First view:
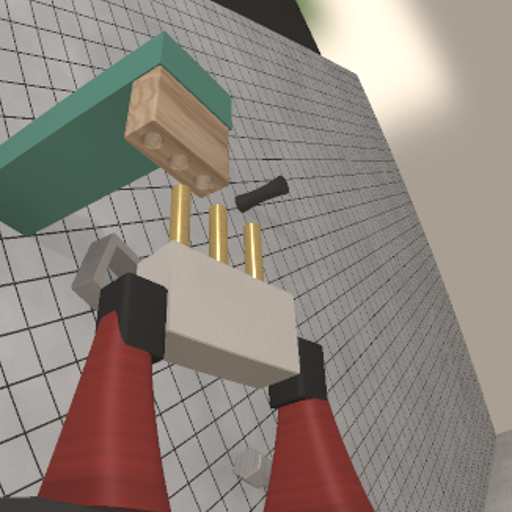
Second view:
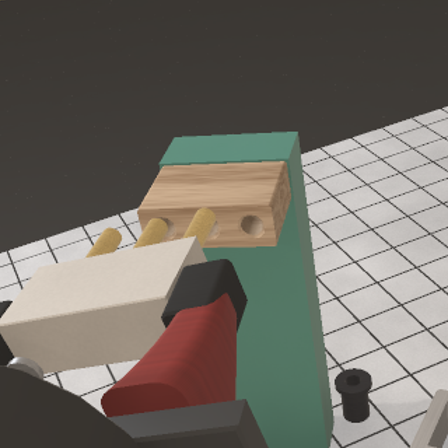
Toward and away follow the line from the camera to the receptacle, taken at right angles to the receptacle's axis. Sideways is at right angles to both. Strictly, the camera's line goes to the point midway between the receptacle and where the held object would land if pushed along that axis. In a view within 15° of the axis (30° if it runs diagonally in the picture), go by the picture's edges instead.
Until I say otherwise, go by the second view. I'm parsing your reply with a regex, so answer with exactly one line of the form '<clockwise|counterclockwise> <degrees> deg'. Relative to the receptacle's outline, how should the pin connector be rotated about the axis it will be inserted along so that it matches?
clockwise 11 deg

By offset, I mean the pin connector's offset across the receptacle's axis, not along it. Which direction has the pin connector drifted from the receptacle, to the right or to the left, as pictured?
It has drifted to the left.

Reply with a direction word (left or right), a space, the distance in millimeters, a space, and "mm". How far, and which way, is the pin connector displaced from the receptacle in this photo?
left 10.7 mm

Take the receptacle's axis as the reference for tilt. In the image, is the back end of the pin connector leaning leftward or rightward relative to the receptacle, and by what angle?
Leftward, 2°

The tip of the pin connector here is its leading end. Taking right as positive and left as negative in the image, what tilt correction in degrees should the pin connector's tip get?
-2°

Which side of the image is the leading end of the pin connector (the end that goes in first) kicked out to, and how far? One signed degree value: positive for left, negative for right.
-2°

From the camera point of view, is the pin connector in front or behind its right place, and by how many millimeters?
In front, 12.6 mm

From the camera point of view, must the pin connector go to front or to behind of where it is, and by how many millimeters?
To behind, 12.6 mm
